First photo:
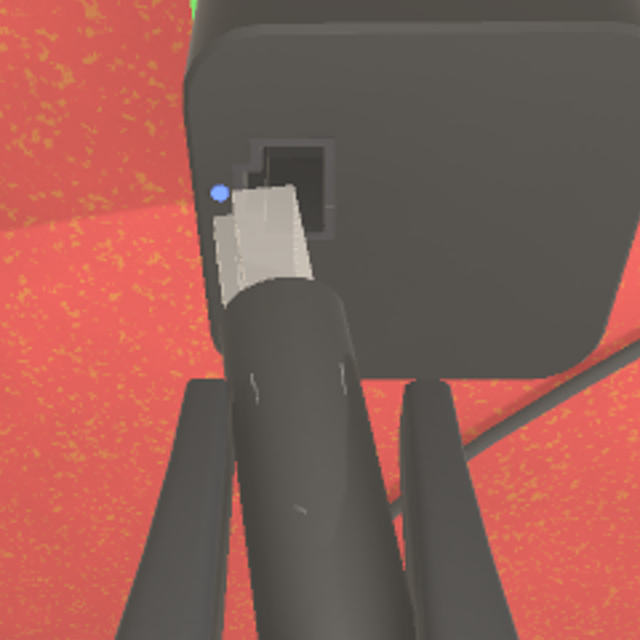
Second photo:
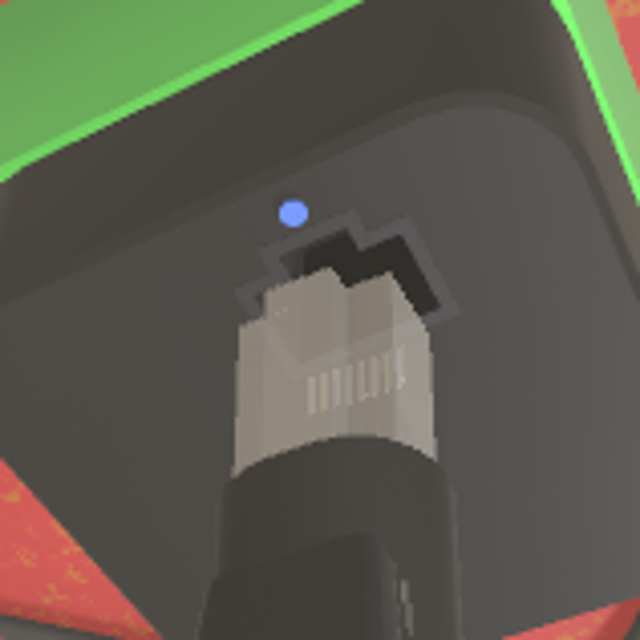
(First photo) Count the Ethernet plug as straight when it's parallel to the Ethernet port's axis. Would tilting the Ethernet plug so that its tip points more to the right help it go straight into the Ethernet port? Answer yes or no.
yes
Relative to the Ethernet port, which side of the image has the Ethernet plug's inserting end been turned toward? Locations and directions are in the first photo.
Left
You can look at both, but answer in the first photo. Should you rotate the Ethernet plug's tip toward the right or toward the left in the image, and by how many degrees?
Toward the right, 9°
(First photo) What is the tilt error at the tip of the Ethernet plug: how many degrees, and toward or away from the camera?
2° toward the camera
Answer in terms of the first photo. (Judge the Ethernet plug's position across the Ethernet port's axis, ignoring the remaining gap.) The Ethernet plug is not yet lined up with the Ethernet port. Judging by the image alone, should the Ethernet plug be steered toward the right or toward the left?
Toward the right
